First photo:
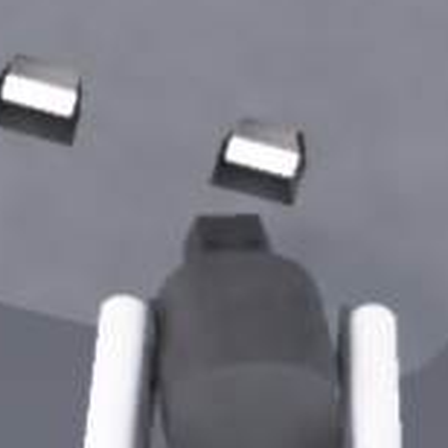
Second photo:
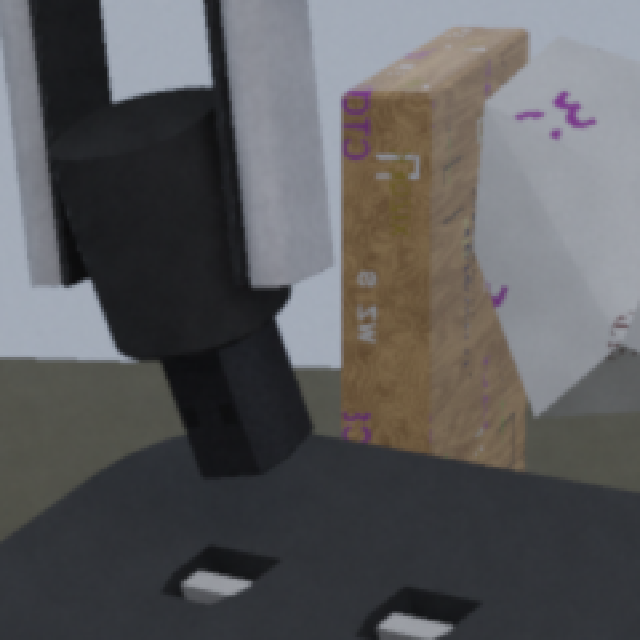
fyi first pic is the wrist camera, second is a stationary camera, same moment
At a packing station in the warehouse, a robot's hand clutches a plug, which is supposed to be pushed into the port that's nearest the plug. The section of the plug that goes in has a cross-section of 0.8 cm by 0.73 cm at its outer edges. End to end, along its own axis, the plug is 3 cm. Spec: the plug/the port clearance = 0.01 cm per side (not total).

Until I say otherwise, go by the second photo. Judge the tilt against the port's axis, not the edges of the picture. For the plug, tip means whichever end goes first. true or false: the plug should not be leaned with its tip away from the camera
false

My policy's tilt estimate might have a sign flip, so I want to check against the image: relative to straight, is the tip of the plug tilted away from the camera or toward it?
The tip is tilted toward the camera.

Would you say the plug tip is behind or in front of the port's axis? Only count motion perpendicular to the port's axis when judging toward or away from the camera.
behind

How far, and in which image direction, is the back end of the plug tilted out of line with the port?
3° to the left

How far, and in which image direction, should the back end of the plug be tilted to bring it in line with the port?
3° to the right

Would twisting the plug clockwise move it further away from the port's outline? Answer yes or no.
No

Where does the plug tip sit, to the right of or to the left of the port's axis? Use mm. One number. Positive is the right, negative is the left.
5.6
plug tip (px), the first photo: [226, 249]
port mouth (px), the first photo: [262, 160]
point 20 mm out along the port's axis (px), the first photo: [264, 259]
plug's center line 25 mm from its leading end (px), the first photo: [250, 400]
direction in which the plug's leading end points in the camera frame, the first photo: [-0.11, -0.46, 0.88]
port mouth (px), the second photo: [215, 575]
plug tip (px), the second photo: [252, 456]
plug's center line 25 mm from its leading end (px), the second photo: [153, 175]
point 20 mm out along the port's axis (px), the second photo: [151, 357]
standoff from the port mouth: 8.0 mm
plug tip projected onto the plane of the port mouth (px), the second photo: [277, 542]
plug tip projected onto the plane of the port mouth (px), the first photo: [227, 210]
